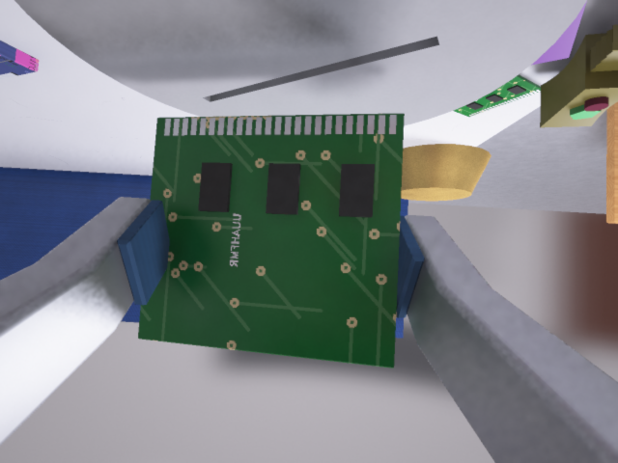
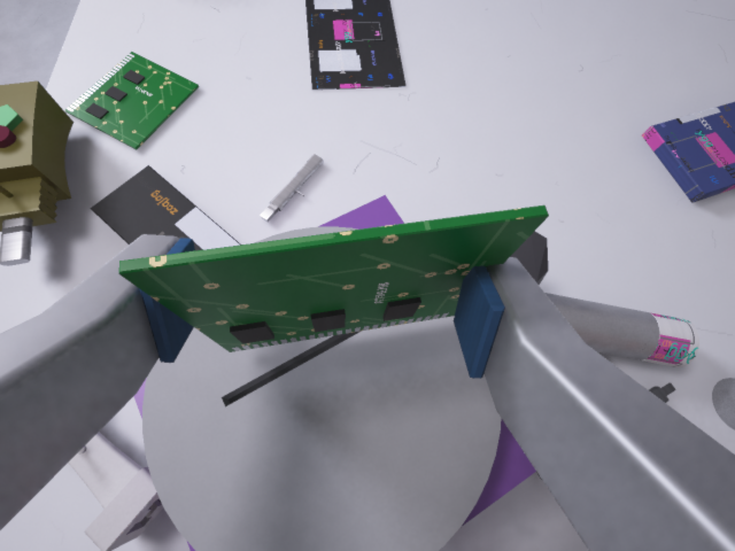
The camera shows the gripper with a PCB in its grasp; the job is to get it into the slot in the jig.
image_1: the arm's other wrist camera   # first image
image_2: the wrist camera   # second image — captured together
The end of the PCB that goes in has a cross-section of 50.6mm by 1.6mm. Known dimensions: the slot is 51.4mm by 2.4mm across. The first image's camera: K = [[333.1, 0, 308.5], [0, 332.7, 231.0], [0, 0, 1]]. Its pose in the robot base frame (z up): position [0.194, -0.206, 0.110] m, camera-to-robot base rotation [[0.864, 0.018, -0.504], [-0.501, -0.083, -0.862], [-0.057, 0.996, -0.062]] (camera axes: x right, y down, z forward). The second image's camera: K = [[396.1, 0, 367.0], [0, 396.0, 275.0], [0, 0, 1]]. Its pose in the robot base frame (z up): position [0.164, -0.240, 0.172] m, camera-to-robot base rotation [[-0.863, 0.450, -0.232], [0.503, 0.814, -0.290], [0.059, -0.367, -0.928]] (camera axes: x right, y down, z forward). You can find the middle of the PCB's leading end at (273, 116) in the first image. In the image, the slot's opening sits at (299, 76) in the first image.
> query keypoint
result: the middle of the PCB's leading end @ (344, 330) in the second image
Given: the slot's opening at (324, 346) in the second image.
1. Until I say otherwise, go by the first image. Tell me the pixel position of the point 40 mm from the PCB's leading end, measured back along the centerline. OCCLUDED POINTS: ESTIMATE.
(260, 318)
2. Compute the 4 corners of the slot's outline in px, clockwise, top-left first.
(202, 97), (437, 36), (439, 45), (210, 102)
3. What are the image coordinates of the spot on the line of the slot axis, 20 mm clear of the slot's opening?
(293, 176)
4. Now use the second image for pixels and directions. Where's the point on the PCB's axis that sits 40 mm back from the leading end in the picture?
(346, 258)
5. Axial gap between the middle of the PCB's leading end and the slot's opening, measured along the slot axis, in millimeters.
7.5 mm
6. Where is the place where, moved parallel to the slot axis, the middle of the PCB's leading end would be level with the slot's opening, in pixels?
(344, 337)
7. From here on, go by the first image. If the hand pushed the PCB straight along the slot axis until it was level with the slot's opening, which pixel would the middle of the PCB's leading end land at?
(275, 80)
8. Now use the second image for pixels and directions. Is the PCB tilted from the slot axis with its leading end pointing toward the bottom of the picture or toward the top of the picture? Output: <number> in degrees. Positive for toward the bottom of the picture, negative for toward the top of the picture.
0
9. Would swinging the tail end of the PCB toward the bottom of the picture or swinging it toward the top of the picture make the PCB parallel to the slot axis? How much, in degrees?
0°
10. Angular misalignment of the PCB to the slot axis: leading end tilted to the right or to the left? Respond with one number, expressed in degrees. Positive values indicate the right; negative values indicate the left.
0
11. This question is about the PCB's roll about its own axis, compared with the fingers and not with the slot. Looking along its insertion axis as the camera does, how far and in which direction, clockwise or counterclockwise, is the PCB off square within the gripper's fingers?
It's 13° counterclockwise off square in the fingers.
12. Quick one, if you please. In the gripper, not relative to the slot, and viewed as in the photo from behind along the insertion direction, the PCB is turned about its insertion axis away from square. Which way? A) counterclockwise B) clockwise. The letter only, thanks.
A
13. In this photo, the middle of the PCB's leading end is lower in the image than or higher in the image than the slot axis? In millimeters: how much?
Higher, 2.1 mm
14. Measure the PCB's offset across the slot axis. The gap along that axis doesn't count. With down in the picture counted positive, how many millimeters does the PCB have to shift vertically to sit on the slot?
2.1 mm
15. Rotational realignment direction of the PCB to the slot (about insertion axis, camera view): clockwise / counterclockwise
counterclockwise
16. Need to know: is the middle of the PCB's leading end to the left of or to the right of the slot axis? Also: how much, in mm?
Right, 4.8 mm
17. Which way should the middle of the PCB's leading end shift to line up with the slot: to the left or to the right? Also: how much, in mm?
Left, 4.8 mm
